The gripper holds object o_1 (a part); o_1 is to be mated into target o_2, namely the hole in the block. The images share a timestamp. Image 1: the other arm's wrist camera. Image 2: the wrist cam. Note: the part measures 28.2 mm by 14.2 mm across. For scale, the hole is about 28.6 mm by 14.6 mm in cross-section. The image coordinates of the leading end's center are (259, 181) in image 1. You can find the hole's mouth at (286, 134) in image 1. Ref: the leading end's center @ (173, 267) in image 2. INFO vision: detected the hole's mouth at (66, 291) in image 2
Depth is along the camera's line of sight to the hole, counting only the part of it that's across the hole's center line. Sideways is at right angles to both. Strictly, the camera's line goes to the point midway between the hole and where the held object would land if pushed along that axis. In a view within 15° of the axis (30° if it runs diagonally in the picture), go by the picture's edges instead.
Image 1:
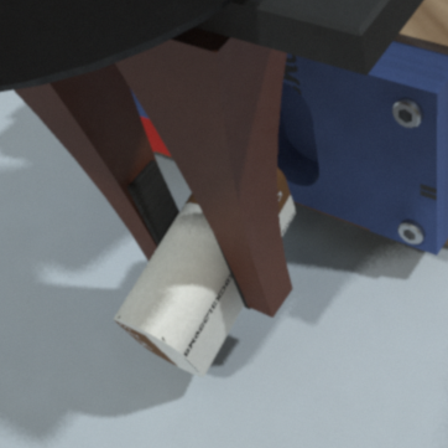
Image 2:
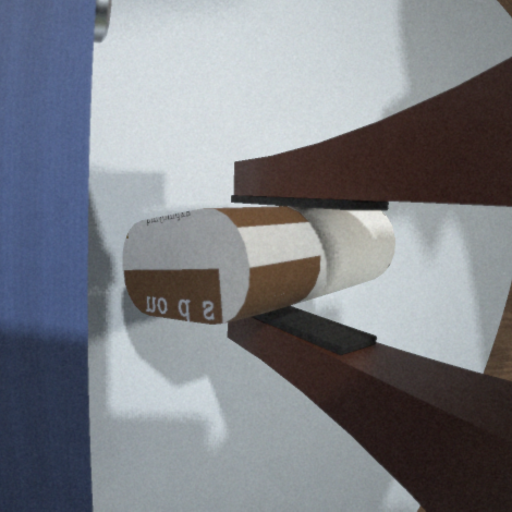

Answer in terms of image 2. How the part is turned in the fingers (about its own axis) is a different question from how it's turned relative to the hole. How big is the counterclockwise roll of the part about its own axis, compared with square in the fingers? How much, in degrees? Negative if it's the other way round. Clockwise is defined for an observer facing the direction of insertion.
-10

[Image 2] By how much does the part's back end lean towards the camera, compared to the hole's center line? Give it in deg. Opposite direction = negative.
-17

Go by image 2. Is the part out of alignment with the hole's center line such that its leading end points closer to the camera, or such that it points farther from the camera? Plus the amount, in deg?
Closer, 17°

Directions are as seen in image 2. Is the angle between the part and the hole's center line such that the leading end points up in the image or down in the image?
Down

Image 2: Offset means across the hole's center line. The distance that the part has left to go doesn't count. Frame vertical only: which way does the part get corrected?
Toward the bottom

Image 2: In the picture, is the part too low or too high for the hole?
It's too high in the picture.

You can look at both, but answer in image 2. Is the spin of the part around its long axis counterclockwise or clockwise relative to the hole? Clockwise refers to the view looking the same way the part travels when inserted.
Clockwise

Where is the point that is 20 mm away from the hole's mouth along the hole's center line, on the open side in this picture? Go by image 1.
(230, 194)

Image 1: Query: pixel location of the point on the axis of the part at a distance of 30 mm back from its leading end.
(182, 313)

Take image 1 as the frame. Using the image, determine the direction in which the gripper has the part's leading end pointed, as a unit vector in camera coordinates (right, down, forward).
[0.44, -0.83, 0.35]

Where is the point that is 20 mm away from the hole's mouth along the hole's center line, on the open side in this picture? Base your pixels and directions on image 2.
(212, 286)

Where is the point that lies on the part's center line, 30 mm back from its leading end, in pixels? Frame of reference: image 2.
(307, 249)

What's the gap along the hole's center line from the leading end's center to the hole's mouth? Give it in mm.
14.2 mm

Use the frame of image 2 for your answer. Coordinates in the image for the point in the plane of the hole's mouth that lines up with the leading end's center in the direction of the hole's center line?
(66, 270)

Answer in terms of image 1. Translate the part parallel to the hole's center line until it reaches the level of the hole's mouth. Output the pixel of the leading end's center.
(297, 139)
